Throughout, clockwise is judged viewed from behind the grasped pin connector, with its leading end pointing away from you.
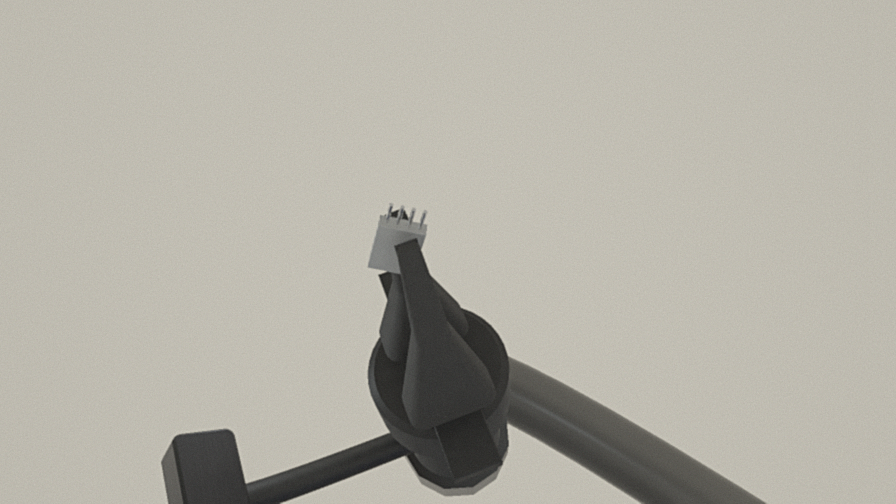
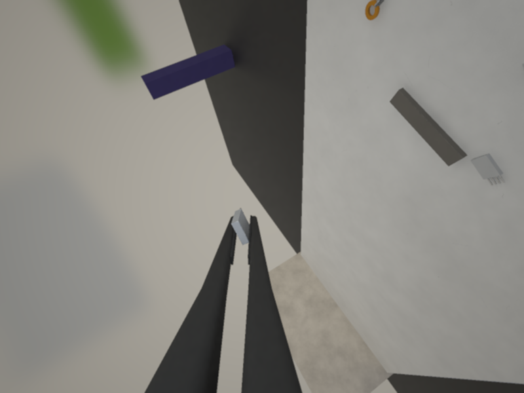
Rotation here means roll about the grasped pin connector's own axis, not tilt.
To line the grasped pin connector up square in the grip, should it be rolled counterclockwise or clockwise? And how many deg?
clockwise, 24.8 deg
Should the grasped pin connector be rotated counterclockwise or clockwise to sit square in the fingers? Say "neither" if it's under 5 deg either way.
clockwise
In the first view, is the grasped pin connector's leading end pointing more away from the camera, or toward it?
toward
